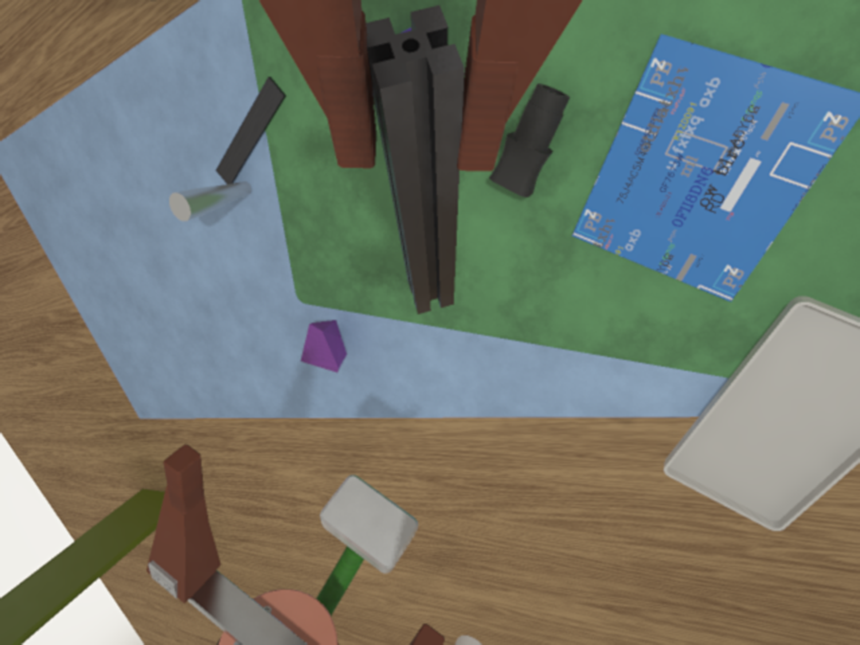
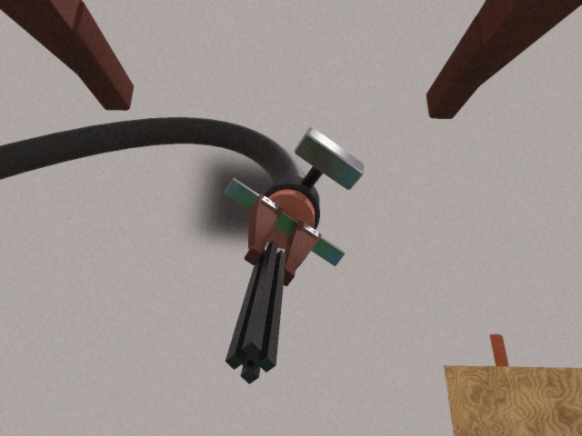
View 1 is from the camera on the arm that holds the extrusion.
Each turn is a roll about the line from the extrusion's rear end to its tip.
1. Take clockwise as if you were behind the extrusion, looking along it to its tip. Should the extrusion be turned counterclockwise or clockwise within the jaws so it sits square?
Clockwise
